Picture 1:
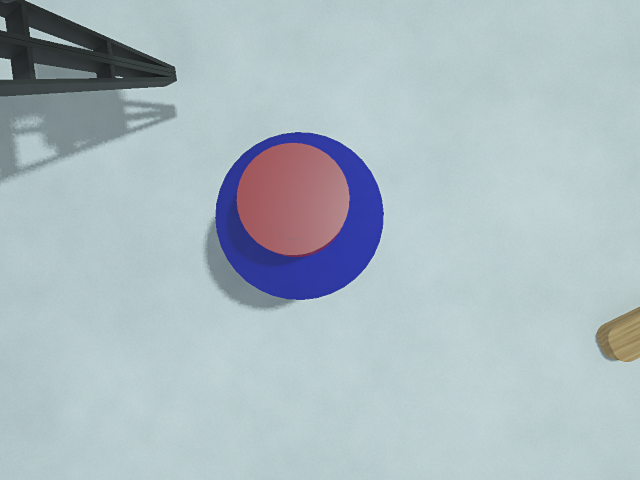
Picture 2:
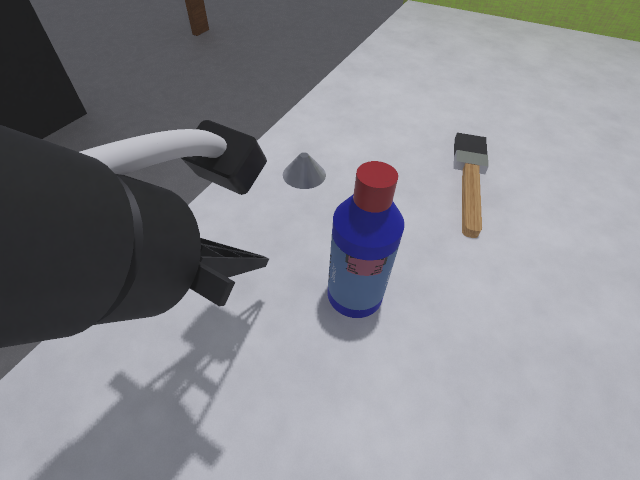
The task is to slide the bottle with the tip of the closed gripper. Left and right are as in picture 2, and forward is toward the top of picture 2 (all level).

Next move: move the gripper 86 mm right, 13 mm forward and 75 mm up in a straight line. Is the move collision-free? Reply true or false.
false
